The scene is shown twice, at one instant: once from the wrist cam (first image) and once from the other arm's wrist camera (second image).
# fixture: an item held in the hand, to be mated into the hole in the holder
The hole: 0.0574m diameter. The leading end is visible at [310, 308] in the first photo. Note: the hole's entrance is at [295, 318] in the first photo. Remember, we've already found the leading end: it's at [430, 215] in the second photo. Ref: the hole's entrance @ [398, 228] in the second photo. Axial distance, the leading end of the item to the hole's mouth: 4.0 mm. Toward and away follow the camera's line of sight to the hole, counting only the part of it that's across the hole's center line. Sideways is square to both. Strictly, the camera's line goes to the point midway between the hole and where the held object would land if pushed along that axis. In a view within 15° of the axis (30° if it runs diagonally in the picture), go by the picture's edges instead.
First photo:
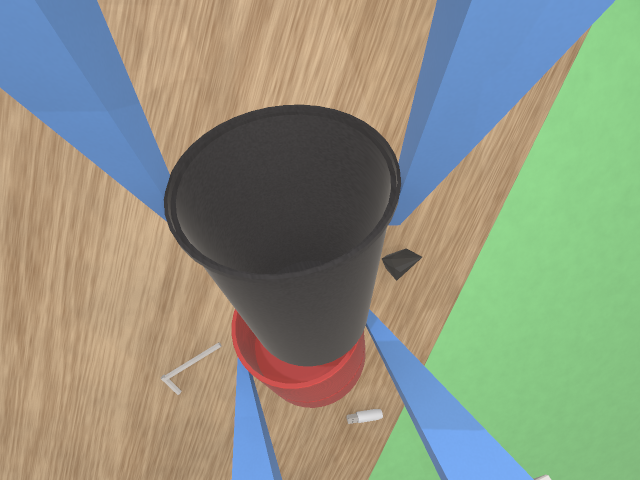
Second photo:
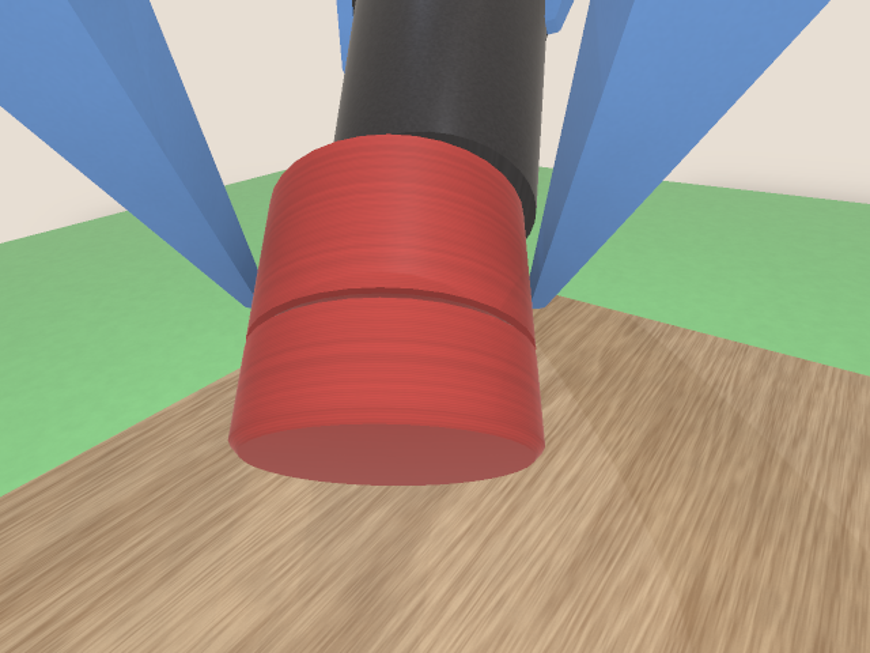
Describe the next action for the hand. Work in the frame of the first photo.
Tilt the item's rear end 5° left and 2° closer to the camera, pivoting on its leading end. Move the item 7.9 mm left. Then push it straight in.
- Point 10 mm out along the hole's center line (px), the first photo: [291, 310]
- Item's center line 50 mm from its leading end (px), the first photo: [296, 246]
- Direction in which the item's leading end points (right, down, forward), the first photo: [0.07, 0.58, 0.81]
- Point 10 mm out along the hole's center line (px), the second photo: [399, 196]
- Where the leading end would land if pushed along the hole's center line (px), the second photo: [430, 228]
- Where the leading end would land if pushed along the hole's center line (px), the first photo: [311, 311]
